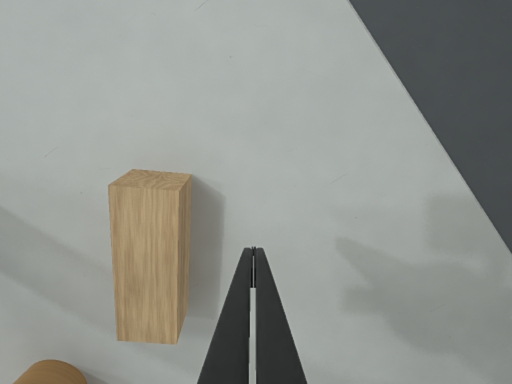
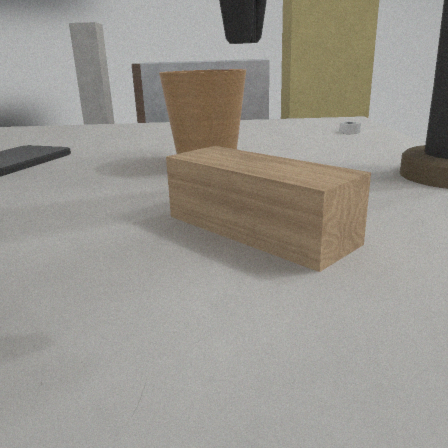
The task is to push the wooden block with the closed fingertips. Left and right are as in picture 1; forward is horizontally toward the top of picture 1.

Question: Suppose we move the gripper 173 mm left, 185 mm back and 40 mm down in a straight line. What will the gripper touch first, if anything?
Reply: The cup
